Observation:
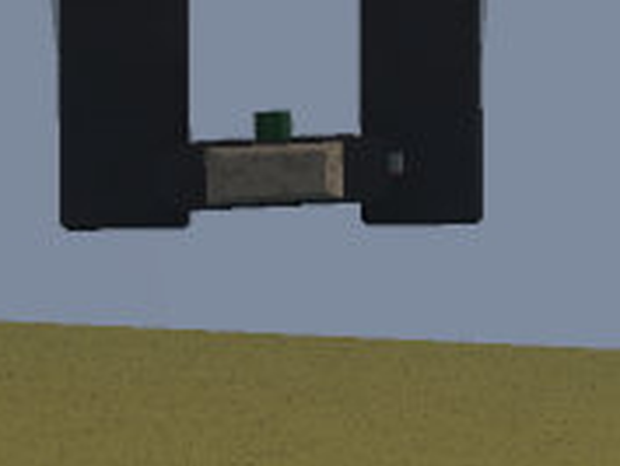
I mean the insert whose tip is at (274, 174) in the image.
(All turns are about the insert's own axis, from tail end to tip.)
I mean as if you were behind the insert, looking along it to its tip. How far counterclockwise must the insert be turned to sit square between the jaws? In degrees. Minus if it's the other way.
+2
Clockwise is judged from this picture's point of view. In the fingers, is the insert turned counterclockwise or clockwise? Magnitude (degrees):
Counterclockwise, 2°
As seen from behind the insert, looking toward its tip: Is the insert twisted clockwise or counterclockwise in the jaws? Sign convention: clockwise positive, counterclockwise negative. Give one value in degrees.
+2
